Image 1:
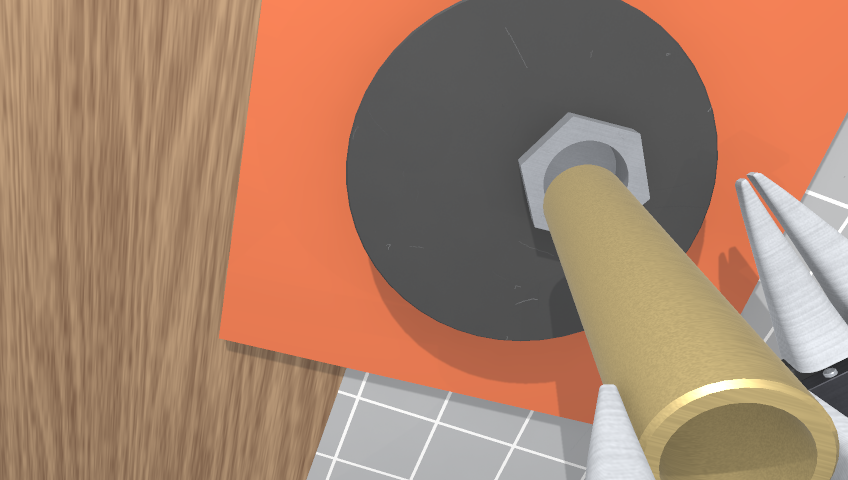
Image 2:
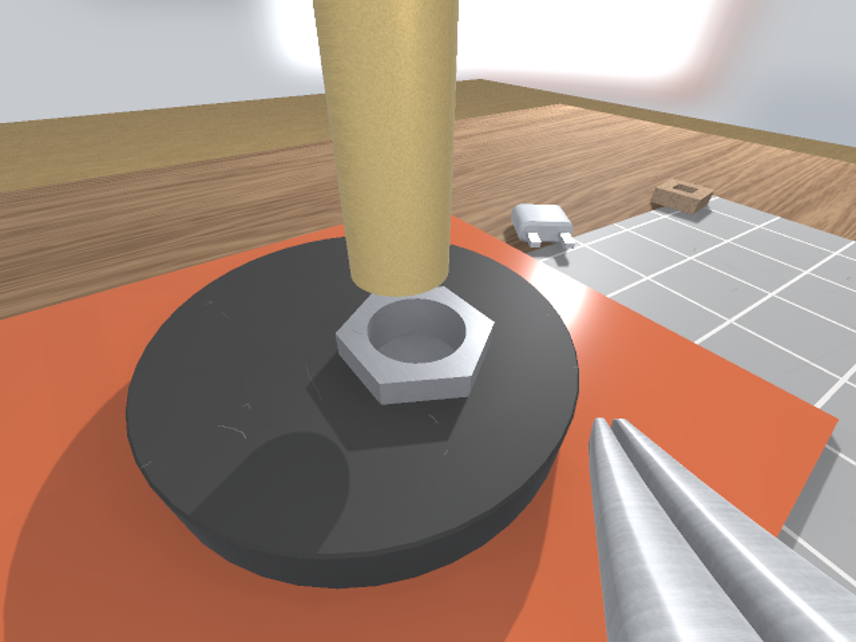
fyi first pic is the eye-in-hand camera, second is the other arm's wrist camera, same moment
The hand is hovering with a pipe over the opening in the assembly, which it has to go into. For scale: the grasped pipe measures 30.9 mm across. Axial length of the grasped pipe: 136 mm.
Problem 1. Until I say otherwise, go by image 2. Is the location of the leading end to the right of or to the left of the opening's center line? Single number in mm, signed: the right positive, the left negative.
-5.4
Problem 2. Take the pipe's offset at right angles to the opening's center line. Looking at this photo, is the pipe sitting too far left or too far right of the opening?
It's sitting too far left.
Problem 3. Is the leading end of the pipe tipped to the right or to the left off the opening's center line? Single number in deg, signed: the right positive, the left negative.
1
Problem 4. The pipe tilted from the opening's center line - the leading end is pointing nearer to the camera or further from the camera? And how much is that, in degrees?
2° nearer
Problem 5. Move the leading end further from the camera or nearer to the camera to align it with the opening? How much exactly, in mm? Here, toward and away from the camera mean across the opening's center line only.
1.8 mm nearer
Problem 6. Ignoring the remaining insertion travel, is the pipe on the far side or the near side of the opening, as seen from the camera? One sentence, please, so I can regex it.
It is on the far side.
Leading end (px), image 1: (584,204)
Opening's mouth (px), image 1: (585,182)
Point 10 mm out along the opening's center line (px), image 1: (591,189)
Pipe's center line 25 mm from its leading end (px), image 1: (597,226)
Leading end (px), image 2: (400,269)
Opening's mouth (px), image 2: (416,327)
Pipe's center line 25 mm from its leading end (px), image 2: (396,190)
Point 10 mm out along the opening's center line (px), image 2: (417,305)
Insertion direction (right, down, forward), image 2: [-0.02, 0.77, 0.64]
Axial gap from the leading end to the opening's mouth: 22.6 mm
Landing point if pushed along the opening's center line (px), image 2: (401,324)
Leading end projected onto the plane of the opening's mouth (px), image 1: (572,187)
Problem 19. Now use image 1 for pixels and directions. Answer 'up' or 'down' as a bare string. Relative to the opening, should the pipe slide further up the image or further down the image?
up
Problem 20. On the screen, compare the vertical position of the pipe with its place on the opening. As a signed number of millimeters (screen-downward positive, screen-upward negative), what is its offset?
+2.2 mm
